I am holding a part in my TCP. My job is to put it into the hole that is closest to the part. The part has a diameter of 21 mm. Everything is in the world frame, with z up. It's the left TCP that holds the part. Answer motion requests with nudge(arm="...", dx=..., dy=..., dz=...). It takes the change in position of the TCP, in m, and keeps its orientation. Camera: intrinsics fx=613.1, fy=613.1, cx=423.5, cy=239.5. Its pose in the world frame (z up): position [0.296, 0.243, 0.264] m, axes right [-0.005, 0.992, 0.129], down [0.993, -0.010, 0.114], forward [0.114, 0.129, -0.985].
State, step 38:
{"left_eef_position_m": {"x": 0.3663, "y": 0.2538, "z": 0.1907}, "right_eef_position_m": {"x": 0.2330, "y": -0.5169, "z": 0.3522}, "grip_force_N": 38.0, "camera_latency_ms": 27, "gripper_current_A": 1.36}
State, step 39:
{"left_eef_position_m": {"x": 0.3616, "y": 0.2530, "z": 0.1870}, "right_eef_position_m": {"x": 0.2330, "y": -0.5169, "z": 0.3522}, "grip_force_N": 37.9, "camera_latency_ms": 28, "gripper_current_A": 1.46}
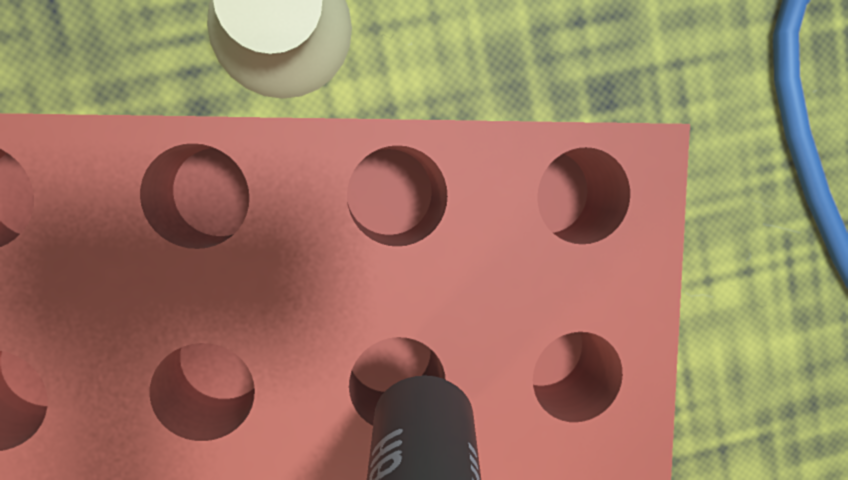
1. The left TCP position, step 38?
{"x": 0.3663, "y": 0.2538, "z": 0.1907}
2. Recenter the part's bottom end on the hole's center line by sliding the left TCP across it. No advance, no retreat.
nudge(arm="left", dx=-0.0037, dy=-0.0047, dz=0.0000)
